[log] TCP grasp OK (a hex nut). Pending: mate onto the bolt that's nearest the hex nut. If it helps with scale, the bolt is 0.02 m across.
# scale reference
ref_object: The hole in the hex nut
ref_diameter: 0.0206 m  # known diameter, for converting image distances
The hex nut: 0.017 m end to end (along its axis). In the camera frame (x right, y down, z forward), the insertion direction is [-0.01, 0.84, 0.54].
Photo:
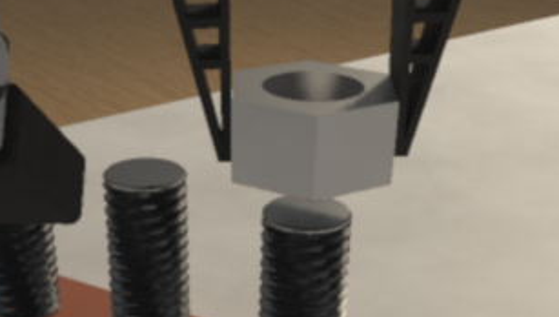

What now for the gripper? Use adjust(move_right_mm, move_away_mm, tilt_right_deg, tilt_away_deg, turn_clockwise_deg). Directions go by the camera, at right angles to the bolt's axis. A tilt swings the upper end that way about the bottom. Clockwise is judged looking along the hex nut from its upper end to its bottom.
adjust(0.0, 0.3, 0, 0, 0)
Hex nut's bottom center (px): (309, 167)
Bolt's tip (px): (306, 210)
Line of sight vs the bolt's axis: 67°
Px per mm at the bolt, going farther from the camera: 1.9
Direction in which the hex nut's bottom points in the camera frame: [-0.01, 0.84, 0.54]
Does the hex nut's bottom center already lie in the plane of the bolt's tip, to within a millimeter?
No
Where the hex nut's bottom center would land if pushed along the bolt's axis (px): (307, 210)
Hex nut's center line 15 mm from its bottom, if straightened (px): (312, 95)
